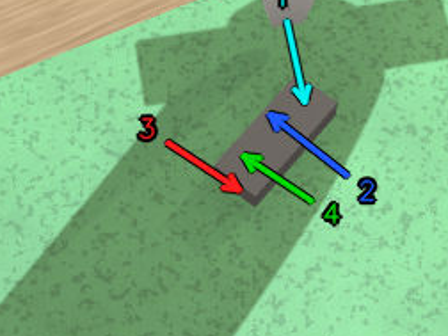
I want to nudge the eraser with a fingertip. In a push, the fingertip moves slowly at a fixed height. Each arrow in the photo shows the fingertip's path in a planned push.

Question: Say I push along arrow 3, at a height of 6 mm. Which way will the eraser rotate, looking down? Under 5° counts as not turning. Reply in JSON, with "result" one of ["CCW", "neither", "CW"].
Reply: {"result": "CCW"}
